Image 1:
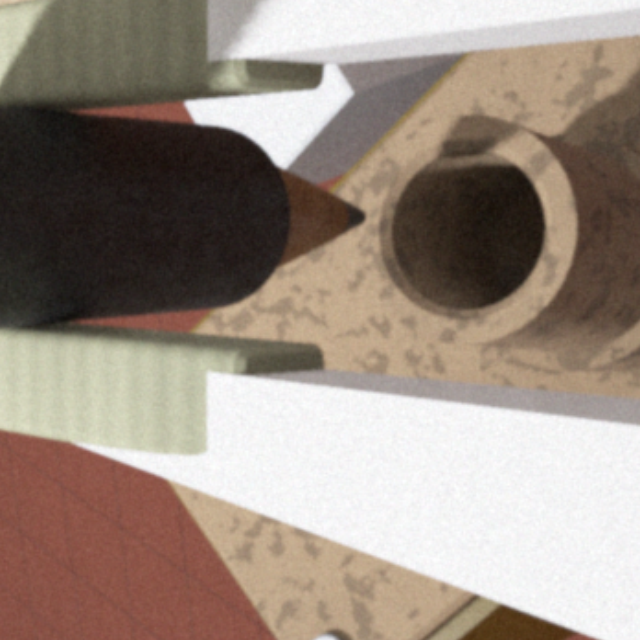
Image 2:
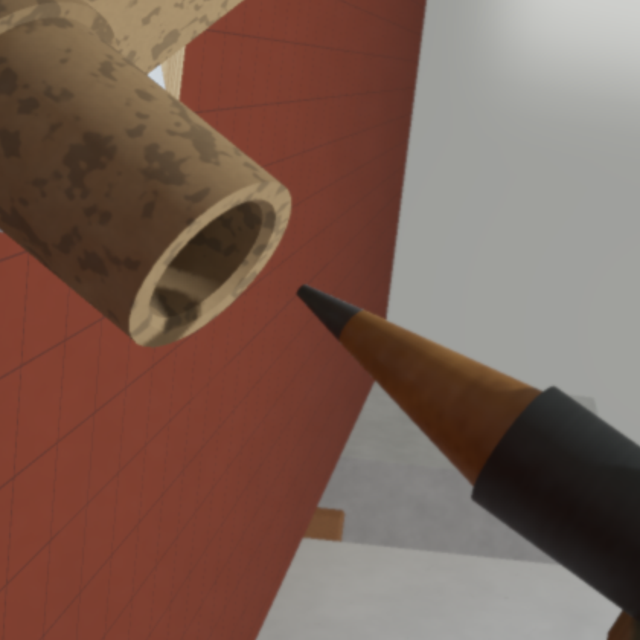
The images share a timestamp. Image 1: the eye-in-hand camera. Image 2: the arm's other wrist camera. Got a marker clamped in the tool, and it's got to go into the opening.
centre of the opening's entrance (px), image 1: [462, 228]
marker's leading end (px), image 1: [359, 216]
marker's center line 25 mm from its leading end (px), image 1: [244, 216]
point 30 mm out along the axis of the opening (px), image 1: [328, 198]
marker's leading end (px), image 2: [301, 289]
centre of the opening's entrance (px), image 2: [214, 265]
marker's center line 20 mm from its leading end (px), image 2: [433, 384]
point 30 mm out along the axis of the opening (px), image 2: [417, 432]
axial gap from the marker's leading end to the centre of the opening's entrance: 7 mm
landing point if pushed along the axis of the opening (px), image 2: [257, 254]
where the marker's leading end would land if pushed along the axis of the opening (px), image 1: [387, 223]
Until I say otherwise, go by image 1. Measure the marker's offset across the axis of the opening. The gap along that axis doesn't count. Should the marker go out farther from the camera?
No
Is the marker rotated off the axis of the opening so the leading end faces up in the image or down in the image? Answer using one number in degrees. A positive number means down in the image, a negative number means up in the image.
-5
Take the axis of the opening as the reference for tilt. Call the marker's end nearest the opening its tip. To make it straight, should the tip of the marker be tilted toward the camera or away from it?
The tip should be tilted 3° toward the camera.
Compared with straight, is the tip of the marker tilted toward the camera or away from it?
The tip is tilted 3° away from the camera.
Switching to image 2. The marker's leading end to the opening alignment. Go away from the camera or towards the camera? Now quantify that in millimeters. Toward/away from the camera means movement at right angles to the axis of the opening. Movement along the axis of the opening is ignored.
7 mm towards
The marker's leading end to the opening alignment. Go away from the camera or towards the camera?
towards
